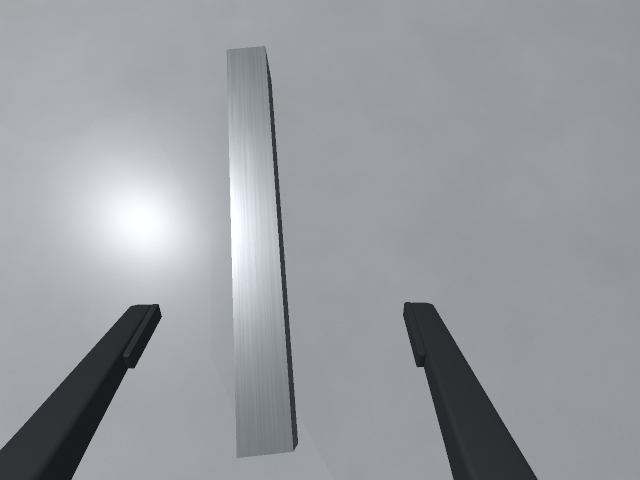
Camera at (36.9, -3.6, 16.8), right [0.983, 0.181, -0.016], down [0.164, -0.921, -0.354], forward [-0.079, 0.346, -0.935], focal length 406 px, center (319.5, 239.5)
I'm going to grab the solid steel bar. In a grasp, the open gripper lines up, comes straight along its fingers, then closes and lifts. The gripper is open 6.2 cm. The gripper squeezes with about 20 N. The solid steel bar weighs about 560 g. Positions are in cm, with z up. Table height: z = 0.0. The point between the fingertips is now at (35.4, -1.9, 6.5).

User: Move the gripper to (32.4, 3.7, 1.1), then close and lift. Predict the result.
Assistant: It's held firmly, and lifts cleanly.

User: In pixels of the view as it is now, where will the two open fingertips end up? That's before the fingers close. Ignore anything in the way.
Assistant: (184, 196) and (326, 194)

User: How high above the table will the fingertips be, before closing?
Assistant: 1.1 cm

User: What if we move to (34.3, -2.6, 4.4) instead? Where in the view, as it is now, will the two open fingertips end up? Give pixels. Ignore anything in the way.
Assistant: (143, 342) and (350, 341)

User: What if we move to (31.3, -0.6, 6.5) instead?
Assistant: (32, 238) and (257, 236)

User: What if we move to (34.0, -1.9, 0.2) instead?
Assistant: (186, 333) and (339, 332)

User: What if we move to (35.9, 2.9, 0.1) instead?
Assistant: (260, 234) and (400, 233)

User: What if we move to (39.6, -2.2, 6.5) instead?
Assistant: (317, 354) and (572, 353)

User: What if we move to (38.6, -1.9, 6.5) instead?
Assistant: (280, 332) and (530, 330)

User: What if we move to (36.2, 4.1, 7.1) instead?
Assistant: (243, 113) and (456, 110)

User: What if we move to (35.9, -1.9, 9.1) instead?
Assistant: (132, 288) and (451, 285)
